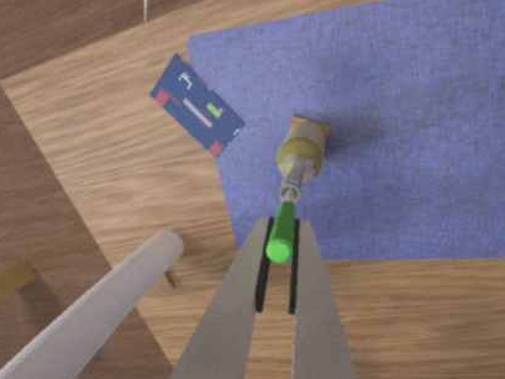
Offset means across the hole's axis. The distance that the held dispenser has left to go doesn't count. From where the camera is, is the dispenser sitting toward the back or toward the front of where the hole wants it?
front
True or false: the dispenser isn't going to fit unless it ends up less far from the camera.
False
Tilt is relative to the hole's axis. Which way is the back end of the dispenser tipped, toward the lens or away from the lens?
Toward the lens
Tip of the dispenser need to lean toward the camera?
Yes
